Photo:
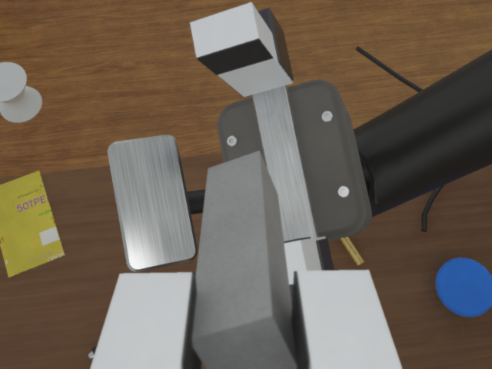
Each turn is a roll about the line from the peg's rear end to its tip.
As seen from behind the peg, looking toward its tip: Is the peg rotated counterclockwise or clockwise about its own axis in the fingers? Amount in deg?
20° counterclockwise
